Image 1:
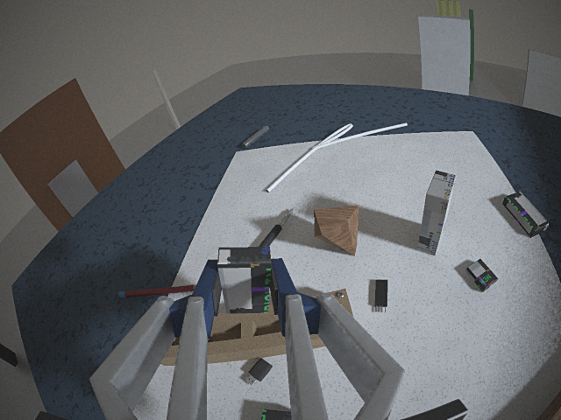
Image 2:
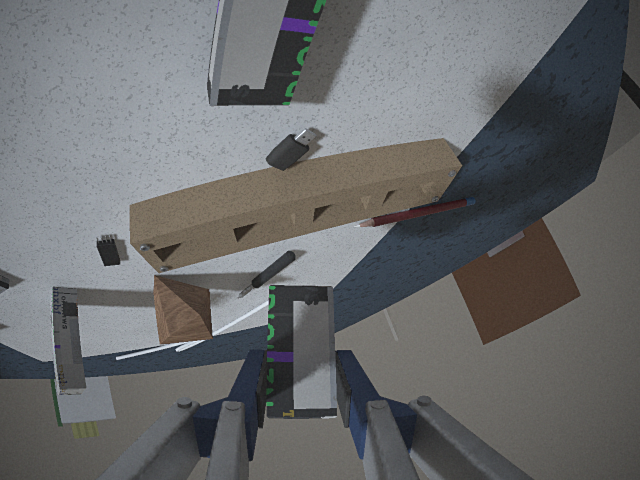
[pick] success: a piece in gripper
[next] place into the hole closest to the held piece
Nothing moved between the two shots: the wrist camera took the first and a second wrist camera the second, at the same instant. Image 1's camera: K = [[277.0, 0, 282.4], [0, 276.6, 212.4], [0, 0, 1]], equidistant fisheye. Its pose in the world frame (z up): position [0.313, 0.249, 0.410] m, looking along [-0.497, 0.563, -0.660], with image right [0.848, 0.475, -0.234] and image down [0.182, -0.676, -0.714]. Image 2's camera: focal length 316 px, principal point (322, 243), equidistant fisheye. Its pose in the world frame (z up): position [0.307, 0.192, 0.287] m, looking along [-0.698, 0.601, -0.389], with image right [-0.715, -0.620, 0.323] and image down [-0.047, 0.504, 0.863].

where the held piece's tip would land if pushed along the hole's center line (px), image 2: (280, 224)
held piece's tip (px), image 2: (300, 289)

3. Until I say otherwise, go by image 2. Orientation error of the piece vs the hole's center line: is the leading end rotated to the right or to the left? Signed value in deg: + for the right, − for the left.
18

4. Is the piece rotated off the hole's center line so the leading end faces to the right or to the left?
right
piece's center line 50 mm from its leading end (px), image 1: (244, 264)

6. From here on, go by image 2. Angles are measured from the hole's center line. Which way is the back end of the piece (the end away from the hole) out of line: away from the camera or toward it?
Toward it

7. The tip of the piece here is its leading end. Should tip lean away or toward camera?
toward
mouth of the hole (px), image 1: (271, 325)
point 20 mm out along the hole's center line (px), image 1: (264, 314)
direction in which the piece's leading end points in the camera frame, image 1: [-0.07, 0.74, 0.66]
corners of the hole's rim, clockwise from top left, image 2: (232, 228), (295, 213), (294, 227), (237, 242)
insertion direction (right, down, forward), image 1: [0.23, 0.71, 0.66]
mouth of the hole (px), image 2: (265, 228)
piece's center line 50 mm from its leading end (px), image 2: (301, 397)
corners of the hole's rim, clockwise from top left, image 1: (252, 320), (289, 313), (291, 329), (253, 336)

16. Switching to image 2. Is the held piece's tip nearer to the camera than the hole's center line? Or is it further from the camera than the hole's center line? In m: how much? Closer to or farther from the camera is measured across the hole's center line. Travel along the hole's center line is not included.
further, 0.0012 m

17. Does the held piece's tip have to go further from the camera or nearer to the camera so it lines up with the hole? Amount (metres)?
nearer, 0.0012 m
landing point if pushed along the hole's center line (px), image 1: (262, 326)
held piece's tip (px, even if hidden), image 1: (247, 306)
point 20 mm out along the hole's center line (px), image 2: (275, 262)

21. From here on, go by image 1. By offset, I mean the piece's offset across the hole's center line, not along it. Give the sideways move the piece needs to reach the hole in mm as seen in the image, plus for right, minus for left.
+7.8 mm
